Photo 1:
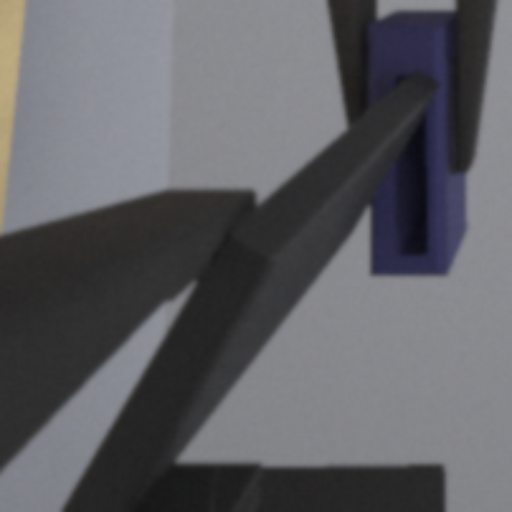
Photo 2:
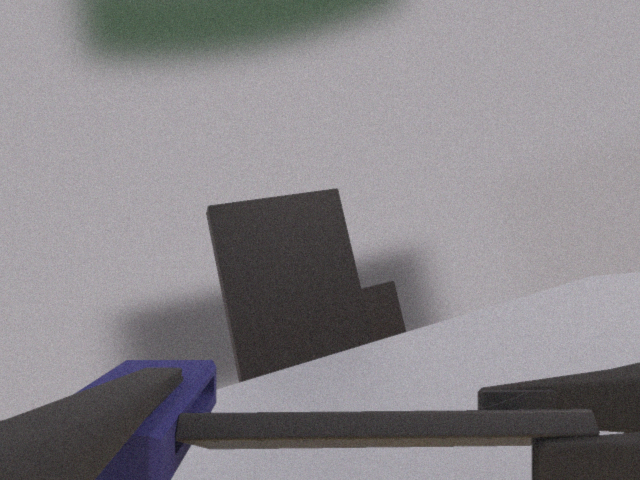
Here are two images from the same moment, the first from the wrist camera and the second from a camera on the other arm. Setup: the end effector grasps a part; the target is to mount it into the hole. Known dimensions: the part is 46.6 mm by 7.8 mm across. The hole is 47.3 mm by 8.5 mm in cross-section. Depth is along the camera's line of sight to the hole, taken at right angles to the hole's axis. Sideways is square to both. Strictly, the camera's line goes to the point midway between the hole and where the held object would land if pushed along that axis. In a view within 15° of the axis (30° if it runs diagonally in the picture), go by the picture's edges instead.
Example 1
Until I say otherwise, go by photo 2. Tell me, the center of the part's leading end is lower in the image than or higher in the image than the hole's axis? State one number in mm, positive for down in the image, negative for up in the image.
8.0
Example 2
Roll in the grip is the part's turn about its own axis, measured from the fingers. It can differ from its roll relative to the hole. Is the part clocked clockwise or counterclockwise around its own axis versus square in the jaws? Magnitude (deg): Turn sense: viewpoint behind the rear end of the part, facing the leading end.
31 degrees clockwise
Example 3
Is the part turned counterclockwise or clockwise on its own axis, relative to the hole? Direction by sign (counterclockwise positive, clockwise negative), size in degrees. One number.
-31
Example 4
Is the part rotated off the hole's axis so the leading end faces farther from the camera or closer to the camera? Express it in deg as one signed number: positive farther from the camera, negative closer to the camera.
0
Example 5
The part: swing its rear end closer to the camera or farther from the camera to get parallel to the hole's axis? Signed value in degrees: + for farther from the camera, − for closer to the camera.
0
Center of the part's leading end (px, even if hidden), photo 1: (384, 151)
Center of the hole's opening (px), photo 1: (411, 165)
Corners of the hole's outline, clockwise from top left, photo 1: (394, 75), (426, 74), (428, 256), (396, 256)
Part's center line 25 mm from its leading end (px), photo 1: (360, 177)
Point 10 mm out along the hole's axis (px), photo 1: (403, 175)
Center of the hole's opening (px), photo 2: (197, 408)
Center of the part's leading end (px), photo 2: (195, 433)
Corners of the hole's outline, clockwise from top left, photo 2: (214, 374), (214, 394), (174, 456), (174, 428)
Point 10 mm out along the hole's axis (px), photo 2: (225, 408)
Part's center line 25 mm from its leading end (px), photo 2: (265, 432)
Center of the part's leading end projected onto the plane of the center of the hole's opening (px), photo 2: (194, 433)
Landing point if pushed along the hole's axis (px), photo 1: (384, 151)
